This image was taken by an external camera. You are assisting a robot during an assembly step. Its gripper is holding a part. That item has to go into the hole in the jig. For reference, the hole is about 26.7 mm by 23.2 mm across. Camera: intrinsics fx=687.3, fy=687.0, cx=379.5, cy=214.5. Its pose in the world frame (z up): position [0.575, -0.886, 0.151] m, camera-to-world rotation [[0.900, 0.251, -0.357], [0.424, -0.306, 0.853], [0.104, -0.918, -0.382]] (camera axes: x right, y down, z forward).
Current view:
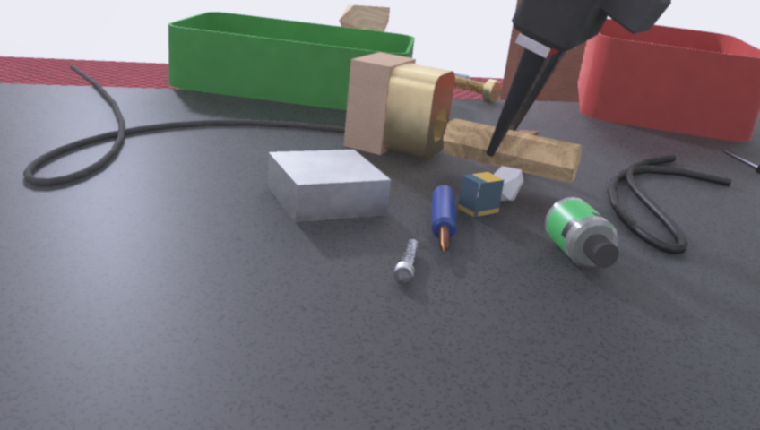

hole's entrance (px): [440, 125]
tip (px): [448, 135]
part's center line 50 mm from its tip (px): [518, 151]
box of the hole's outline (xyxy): [433, 108, 446, 141]
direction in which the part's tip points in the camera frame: [-0.90, -0.25, 0.35]
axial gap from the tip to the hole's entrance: 0.014 m
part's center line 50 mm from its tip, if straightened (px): [518, 151]
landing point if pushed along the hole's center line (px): [429, 131]
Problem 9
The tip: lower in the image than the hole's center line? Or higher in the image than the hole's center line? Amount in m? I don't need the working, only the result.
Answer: lower, 0.006 m
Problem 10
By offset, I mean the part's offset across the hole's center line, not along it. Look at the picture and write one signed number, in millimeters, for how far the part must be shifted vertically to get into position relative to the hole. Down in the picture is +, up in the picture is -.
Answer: -6 mm
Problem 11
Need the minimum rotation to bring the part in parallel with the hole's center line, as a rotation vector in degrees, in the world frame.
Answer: [0, 0, 0]
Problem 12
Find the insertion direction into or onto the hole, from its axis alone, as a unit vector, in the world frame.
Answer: [-1.00, 0.00, 0.00]
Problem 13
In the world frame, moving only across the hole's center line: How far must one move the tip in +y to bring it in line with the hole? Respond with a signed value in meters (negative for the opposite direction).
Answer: +0.021
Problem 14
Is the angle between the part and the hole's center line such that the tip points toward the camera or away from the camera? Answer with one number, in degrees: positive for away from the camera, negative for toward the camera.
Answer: 0
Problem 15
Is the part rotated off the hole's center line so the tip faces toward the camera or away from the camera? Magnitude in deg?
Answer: 0°
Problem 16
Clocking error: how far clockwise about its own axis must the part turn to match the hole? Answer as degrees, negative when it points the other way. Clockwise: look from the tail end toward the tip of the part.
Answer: 0
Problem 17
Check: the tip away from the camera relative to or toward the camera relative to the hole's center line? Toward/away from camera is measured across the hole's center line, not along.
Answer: toward
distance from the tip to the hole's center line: 0.021 m
